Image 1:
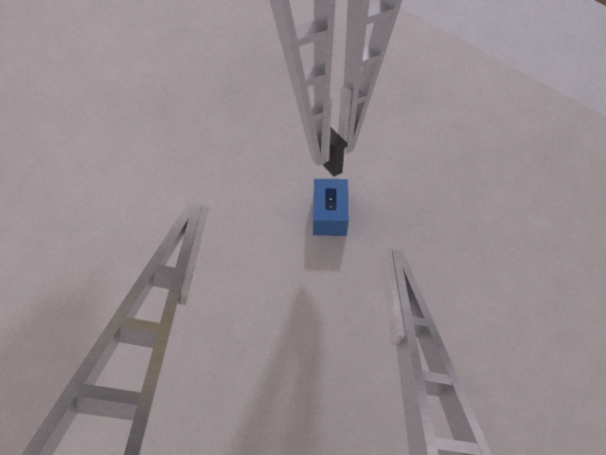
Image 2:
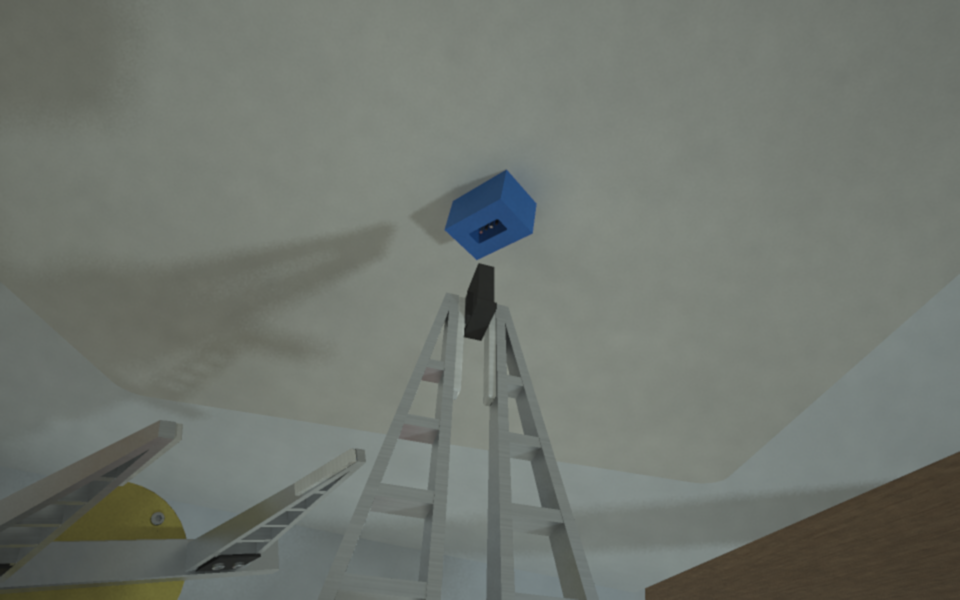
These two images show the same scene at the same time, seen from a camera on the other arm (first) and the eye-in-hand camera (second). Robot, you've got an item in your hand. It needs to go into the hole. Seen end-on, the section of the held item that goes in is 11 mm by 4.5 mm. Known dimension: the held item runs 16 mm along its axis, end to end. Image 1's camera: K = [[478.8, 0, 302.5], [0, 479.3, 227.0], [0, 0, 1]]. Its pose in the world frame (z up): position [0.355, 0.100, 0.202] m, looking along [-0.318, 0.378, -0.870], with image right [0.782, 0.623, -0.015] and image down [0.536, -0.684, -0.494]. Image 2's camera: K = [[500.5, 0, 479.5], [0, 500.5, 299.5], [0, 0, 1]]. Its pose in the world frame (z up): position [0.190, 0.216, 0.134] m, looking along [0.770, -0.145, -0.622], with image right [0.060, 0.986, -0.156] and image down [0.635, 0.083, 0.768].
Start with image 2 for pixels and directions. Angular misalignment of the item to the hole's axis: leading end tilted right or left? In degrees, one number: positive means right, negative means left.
-6.9

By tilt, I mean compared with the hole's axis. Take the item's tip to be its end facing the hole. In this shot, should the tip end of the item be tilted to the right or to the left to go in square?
It should be tilted to the right.

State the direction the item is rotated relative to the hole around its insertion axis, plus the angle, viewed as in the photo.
counterclockwise, 33.3°

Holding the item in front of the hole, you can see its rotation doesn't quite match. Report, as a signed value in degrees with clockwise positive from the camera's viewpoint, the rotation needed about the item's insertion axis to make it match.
+33.3 degrees

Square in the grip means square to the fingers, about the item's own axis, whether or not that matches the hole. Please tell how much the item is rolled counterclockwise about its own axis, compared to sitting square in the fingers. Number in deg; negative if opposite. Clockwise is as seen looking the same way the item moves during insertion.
0.0

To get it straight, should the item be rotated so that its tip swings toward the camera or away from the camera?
Toward the camera

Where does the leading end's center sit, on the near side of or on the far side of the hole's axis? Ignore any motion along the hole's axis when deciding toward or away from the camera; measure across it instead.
near side
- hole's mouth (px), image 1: (330,199)
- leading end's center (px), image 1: (330,167)
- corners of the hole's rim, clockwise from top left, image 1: (325,188), (336,188), (336,210), (325,210)
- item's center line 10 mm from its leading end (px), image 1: (331,148)
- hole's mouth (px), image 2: (487,231)
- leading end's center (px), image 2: (480,278)
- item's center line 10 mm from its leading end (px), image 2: (479,305)
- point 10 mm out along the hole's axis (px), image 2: (482,255)
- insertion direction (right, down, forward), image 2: [0.16, -0.77, 0.62]
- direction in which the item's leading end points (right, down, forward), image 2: [0.02, -0.70, 0.71]
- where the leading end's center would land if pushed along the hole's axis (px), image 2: (491,227)
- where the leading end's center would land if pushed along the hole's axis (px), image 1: (329,195)

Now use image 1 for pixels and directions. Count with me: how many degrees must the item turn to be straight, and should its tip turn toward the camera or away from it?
10.1 degrees, away from the camera.
